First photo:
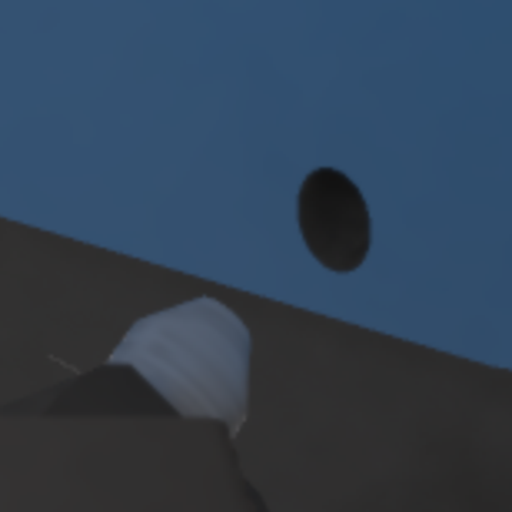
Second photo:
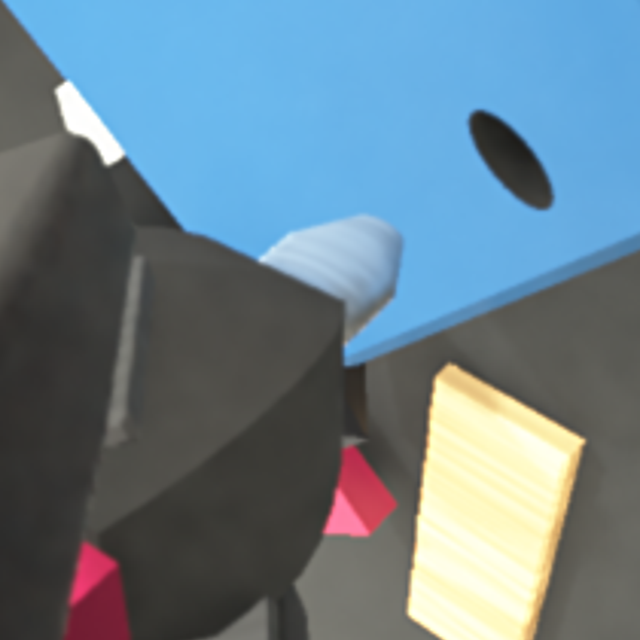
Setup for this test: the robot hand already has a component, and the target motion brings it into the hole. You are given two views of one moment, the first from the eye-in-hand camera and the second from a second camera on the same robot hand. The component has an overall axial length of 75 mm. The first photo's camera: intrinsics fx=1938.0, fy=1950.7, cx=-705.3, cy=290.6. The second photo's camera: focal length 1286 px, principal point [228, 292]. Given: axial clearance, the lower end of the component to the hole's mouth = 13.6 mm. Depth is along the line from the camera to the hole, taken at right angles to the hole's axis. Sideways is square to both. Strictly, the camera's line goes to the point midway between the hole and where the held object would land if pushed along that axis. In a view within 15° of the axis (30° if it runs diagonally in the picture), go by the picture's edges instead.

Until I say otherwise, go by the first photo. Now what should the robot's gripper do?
Tilt the component's back end 3.8 degrees to the left and 2.8 degrees further from the camera, pivoting on its tip. Roll it 41.8 degrees clockwise, as seen from its back end. Move the component 0.1 cm to the right and 0.2 cm further from the camera. Then slide it straight in.
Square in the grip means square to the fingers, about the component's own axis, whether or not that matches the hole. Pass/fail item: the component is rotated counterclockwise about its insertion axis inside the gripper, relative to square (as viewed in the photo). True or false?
False
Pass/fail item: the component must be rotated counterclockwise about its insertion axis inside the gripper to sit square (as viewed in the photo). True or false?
True
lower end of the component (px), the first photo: [224, 320]
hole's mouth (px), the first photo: [333, 220]
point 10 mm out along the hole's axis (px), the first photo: [255, 316]
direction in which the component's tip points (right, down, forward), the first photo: [0.65, -0.64, 0.42]
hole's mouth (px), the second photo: [510, 160]
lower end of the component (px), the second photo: [378, 231]
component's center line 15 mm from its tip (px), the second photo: [244, 353]
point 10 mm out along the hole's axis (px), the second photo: [433, 234]
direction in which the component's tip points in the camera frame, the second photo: [0.62, -0.53, 0.57]
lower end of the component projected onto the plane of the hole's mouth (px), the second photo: [488, 131]
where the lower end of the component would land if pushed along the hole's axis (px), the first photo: [332, 189]
